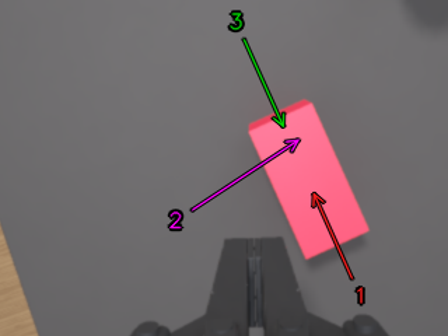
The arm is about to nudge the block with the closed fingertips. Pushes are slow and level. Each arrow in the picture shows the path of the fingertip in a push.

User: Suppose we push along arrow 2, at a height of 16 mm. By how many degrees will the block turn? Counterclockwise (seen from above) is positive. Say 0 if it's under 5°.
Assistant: -42

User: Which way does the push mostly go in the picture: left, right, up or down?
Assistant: right
